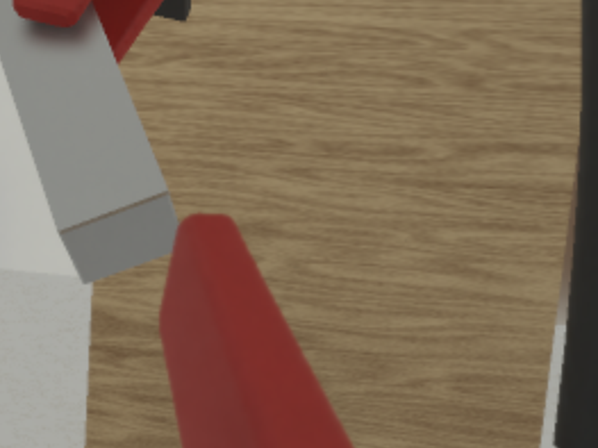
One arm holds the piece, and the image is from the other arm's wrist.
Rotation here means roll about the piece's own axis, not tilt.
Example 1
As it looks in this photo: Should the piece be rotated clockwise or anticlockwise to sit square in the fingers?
Clockwise
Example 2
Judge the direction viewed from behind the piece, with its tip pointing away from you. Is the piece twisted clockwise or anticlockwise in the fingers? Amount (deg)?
Clockwise, 10 degrees
